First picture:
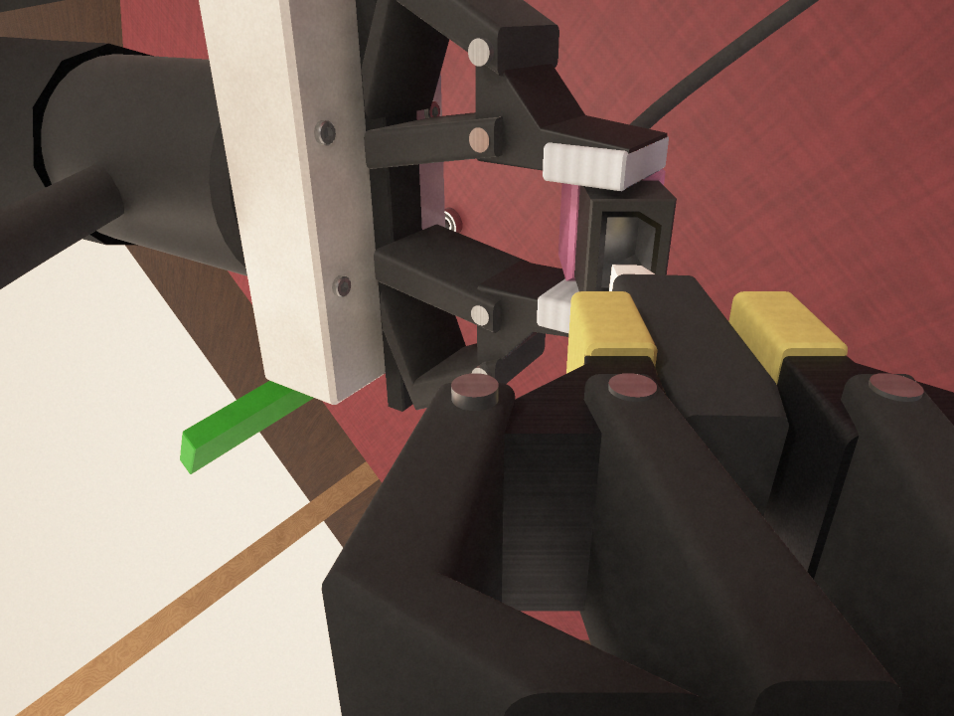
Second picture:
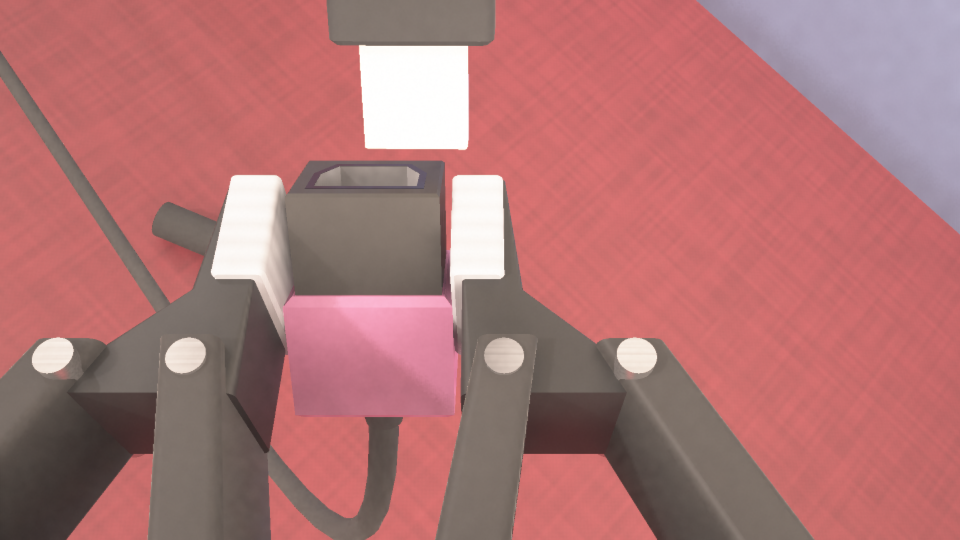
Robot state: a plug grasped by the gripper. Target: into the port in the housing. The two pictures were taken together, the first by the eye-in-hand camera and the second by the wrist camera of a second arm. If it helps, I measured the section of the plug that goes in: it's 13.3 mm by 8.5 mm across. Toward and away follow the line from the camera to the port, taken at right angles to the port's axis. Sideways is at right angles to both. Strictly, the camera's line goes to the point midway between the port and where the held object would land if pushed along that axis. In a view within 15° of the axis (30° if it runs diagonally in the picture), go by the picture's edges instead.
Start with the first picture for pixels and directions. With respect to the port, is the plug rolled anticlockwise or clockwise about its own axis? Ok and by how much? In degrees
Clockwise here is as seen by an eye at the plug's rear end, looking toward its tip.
1 degree clockwise
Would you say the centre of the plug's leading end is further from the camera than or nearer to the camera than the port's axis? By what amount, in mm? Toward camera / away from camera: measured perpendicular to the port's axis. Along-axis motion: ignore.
6.1 mm further
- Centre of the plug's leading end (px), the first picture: (631, 299)
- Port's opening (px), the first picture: (628, 253)
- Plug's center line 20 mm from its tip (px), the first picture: (656, 349)
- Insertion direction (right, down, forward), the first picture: [0.00, -0.46, 0.89]
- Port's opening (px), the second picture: (369, 176)
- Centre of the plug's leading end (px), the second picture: (419, 140)
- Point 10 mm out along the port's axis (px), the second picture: (365, 103)
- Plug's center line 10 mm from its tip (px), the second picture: (416, 65)
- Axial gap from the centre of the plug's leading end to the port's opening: 4.9 mm
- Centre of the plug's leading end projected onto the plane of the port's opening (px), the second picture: (420, 175)
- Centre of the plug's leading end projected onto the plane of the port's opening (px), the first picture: (626, 289)
